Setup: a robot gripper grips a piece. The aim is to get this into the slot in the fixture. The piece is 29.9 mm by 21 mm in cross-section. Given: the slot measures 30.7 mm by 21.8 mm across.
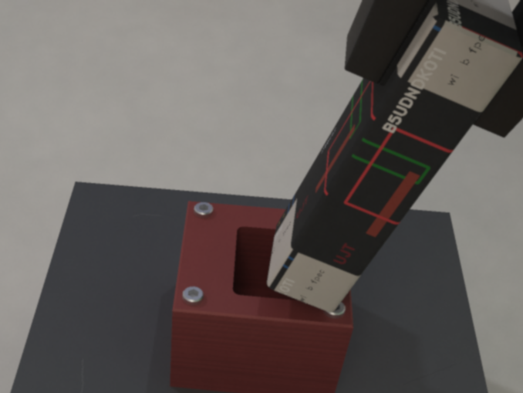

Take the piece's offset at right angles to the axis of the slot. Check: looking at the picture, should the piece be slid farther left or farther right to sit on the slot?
Farther left
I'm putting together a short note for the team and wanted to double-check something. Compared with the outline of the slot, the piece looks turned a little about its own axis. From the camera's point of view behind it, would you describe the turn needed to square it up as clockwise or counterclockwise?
Counterclockwise
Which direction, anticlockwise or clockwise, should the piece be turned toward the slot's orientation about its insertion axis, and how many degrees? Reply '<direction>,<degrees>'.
anticlockwise,6
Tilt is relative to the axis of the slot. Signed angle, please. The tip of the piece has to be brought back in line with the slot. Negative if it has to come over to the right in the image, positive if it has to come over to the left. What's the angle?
-17°
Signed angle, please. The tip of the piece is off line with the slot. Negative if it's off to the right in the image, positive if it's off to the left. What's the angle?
17°
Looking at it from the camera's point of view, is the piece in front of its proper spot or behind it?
front
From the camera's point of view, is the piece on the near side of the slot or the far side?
The near side.
